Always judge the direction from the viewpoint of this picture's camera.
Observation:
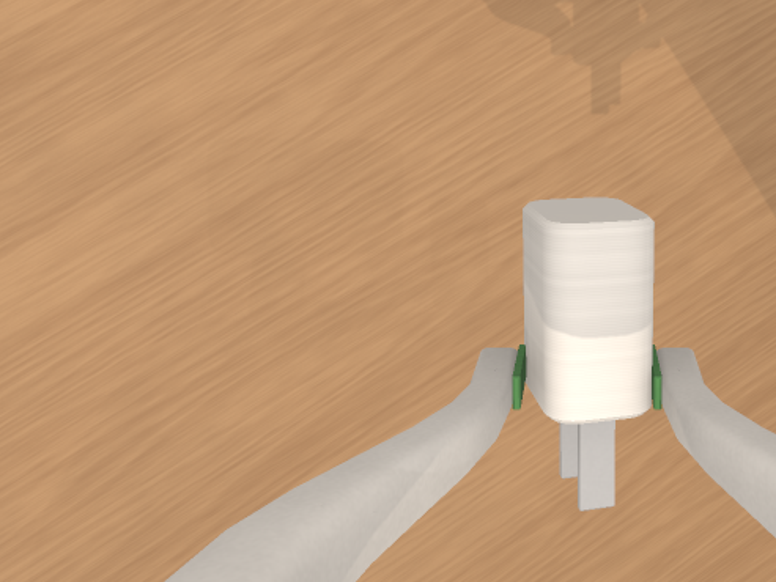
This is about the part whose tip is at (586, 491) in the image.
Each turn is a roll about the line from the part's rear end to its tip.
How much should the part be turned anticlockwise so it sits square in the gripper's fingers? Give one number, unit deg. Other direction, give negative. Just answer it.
-16
